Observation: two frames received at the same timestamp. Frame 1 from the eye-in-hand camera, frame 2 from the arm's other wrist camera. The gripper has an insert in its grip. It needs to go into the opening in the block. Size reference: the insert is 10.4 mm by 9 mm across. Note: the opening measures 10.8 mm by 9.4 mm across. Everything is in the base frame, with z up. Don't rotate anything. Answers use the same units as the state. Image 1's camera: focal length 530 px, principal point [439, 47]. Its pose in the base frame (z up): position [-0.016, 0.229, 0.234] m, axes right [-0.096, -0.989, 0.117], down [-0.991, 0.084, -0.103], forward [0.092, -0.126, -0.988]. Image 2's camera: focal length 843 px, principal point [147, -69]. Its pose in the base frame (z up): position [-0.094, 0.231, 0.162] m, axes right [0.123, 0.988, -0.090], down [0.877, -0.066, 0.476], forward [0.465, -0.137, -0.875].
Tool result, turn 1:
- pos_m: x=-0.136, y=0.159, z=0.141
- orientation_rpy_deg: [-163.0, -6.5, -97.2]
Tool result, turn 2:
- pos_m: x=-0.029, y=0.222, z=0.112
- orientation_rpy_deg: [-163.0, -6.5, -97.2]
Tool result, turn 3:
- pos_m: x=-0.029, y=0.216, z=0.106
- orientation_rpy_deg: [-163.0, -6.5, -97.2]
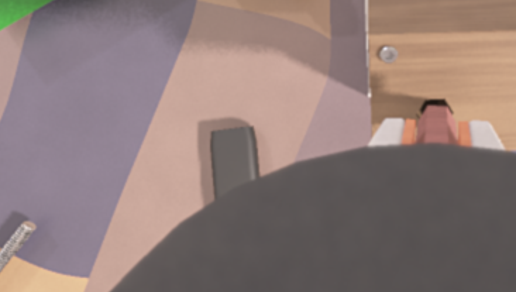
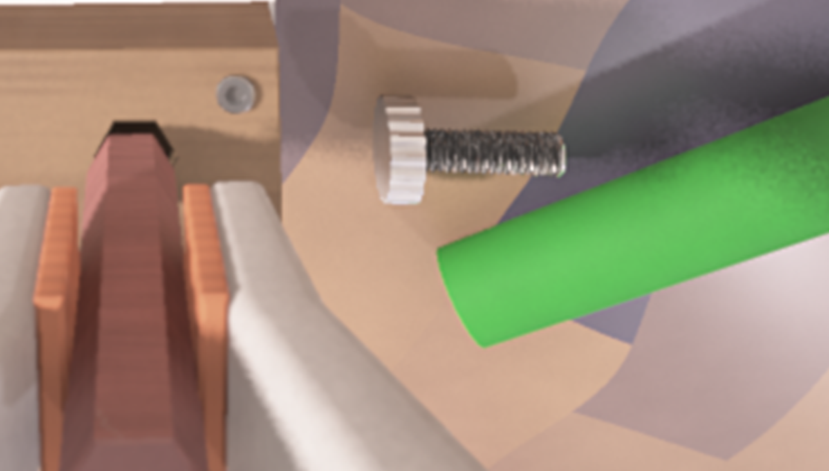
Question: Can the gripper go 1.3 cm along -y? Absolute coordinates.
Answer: x=-0.029, y=0.203, z=0.106
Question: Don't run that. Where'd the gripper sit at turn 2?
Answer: x=-0.029, y=0.222, z=0.112
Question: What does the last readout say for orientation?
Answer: [-163.0, -6.5, -97.2]
